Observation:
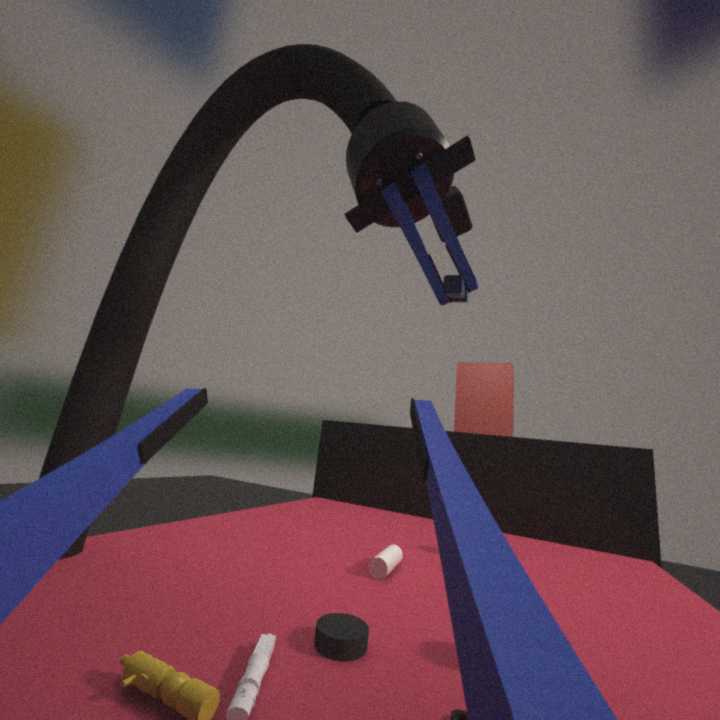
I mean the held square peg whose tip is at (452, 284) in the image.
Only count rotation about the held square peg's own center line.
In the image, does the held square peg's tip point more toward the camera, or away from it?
Toward
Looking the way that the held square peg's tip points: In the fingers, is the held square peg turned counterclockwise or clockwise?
Counterclockwise
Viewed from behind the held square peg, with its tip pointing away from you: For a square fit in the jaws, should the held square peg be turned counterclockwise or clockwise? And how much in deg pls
Clockwise, 27 deg
